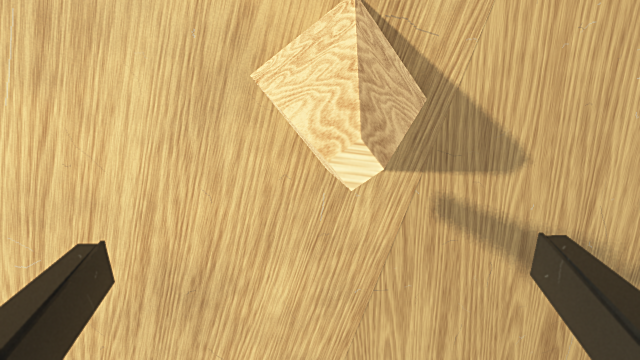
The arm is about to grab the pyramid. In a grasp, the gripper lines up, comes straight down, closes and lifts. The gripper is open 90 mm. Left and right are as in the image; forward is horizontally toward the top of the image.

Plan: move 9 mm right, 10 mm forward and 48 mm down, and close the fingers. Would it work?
Yes

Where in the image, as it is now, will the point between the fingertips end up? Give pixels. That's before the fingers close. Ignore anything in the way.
(349, 139)

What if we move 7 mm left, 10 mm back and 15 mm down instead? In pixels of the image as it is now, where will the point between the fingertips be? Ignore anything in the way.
(295, 256)

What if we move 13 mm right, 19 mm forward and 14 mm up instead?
(402, 208)
